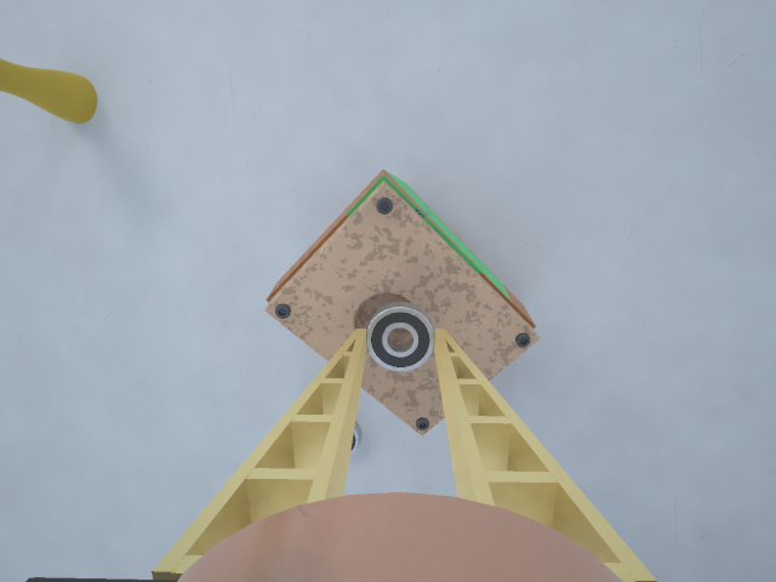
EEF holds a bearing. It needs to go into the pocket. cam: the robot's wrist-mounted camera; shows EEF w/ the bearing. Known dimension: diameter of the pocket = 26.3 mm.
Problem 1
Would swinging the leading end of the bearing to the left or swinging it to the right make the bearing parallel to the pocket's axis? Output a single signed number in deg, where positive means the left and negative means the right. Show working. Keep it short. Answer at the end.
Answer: Leading end at [400, 333]
10 mm back along its center line: [400, 342]
If it were straight, that would be at [402, 345]
The difference has a component of 1.6 px to the left
At about 2.73 px/mm, that's 1.6 / 2.73 = 0.6 mm
Its back end leans asin(0.6 / 10) = 3° that way, so its leading end points to the right
=> 3
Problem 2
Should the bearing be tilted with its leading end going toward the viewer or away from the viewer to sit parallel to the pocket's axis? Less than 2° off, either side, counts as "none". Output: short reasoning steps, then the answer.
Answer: If it were straight, the bearing would be seen about 27° from end-on
It's seen about 20° from end-on
Its back end leans 27 - 20 = 7° toward the viewer, so its leading end points away from the viewer
=> Toward
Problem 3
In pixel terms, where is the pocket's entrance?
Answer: [386, 323]
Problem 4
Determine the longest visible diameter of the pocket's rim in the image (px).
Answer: 64 px
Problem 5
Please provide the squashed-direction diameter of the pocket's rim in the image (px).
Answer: 58 px
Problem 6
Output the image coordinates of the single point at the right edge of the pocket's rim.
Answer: [418, 321]
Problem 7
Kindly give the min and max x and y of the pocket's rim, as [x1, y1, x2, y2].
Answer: [354, 294, 418, 351]
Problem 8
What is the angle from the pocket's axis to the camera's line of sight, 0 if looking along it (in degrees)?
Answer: 26°
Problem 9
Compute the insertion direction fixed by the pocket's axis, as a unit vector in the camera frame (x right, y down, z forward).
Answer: [-0.02, -0.36, 0.93]
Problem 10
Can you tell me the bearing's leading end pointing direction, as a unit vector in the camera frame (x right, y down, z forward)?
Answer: [0.05, -0.23, 0.97]
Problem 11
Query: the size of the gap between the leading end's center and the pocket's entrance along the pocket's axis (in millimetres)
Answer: 9.1 mm
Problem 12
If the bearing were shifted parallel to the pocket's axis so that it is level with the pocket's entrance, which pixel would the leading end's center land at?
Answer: [399, 322]
